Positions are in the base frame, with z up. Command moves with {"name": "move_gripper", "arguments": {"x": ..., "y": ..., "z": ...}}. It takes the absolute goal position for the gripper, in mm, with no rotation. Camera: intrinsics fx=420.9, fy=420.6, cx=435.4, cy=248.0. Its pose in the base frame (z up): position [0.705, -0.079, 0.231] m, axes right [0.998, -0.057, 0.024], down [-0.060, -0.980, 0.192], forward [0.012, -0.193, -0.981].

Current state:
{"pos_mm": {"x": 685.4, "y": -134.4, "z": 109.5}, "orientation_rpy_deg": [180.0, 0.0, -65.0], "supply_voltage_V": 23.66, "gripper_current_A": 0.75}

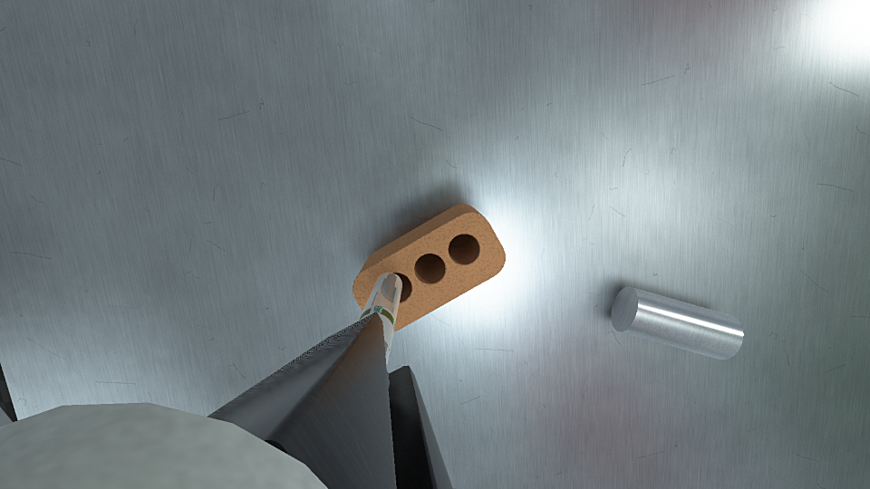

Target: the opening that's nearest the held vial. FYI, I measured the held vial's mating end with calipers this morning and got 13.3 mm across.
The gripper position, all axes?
{"x": 685.4, "y": -134.4, "z": 109.5}
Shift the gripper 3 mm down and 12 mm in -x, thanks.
{"name": "move_gripper", "arguments": {"x": 673.4, "y": -134.4, "z": 106.5}}
